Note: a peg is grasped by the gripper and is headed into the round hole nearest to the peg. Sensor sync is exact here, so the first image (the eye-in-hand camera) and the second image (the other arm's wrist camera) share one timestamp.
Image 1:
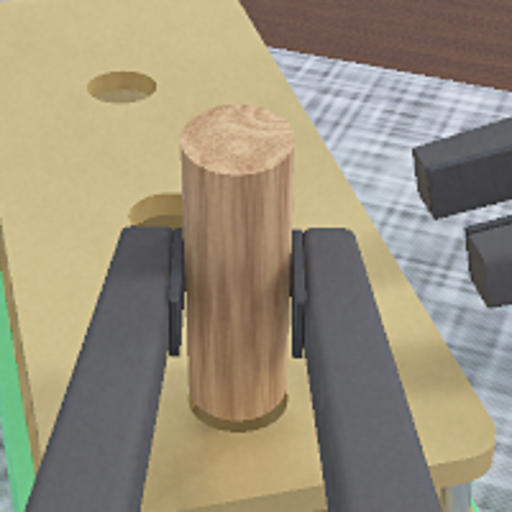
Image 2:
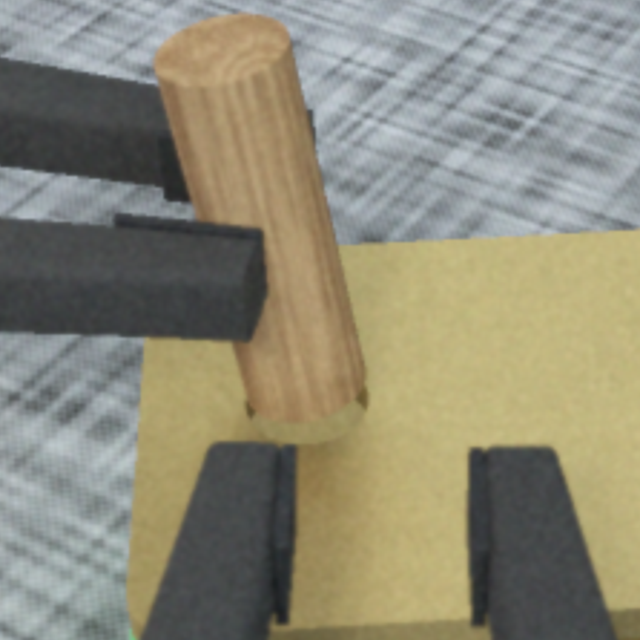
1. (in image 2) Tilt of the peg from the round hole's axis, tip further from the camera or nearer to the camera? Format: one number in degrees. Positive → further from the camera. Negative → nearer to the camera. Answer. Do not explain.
-3
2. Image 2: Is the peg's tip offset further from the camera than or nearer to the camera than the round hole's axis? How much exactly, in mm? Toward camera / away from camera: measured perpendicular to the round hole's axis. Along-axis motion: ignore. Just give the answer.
0.1 mm further
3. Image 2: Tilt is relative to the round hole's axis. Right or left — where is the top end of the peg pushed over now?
It is pushed over to the left.
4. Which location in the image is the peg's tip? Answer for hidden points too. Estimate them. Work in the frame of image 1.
(237, 382)
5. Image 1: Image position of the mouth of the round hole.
(238, 398)
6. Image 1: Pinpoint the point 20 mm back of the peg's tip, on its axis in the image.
(237, 290)
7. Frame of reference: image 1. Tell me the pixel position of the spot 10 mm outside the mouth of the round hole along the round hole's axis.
(238, 348)
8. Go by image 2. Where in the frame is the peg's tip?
(305, 381)
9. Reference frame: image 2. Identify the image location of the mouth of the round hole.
(307, 400)
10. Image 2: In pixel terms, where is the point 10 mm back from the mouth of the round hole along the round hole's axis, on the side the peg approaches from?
(303, 341)
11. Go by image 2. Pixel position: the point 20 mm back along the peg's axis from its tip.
(274, 255)
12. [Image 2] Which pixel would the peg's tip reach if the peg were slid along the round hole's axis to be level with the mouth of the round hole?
(307, 400)
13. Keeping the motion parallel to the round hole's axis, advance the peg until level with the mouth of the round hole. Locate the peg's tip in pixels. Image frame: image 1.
(237, 398)
